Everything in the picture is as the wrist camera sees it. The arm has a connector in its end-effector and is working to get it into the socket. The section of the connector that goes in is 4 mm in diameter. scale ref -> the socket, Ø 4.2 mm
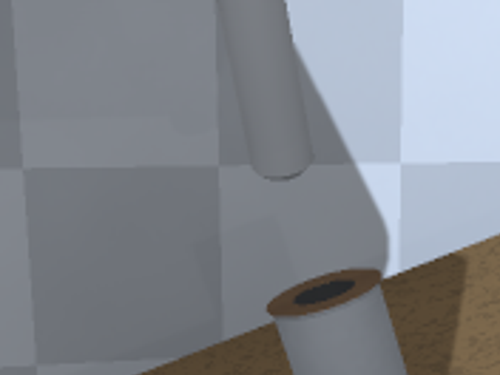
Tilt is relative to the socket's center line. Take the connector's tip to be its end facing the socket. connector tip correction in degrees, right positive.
6.4
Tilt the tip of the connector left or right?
Right
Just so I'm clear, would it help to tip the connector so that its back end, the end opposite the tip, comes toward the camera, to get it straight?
No
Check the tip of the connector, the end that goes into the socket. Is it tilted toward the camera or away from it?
Away from it
